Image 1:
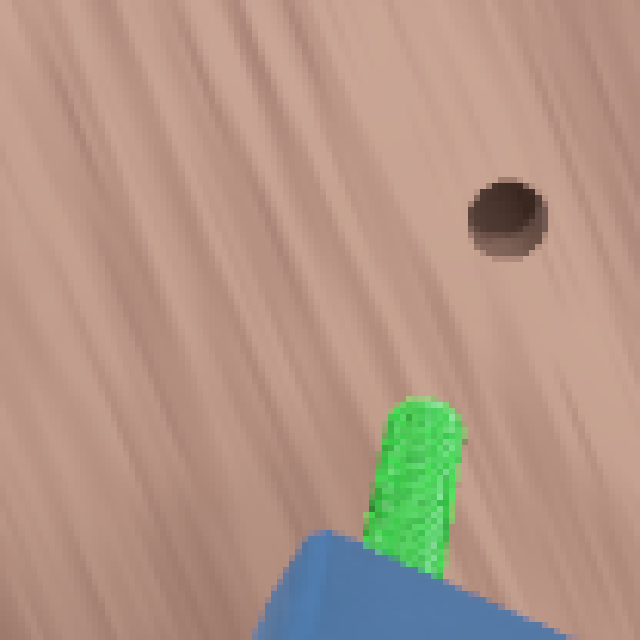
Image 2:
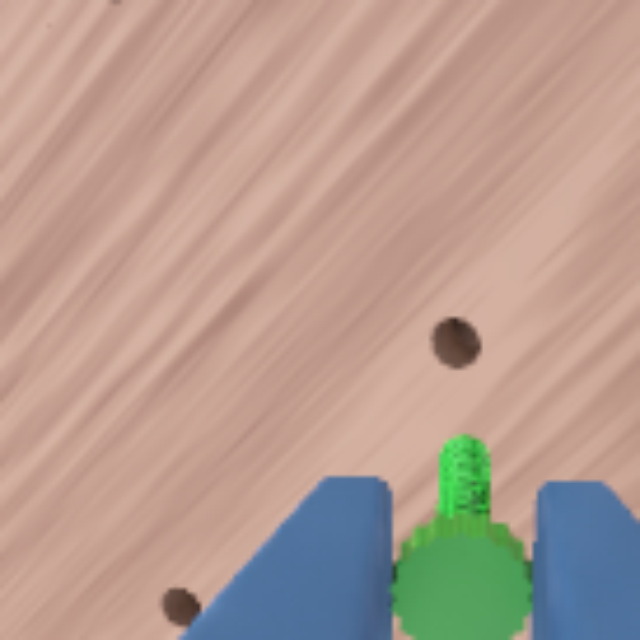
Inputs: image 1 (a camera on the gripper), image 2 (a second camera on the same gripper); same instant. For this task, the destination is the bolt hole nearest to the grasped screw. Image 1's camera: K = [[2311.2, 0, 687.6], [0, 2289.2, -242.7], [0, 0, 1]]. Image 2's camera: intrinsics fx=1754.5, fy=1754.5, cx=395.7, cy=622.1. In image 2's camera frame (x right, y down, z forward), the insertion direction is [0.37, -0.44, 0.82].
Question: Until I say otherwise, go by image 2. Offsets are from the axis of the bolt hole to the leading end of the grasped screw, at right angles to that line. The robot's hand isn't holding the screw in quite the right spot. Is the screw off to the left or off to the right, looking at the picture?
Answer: It's off to the right.
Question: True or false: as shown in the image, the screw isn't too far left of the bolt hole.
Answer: True
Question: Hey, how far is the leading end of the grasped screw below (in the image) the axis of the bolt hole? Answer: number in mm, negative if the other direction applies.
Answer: 2.4
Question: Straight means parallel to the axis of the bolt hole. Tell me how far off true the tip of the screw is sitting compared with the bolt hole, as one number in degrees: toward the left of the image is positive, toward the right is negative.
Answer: 19°
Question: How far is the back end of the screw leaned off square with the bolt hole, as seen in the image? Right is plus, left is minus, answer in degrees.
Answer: 19°
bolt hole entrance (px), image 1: (507, 220)
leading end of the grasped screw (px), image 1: (424, 429)
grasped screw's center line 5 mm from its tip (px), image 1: (413, 494)
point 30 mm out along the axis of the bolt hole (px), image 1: (567, 383)
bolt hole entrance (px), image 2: (455, 343)
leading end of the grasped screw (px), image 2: (464, 457)
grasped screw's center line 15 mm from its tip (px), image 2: (463, 539)
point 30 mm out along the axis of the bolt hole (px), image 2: (316, 467)
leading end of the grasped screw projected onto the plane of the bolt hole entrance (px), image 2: (537, 380)
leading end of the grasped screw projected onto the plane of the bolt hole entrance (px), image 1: (407, 321)
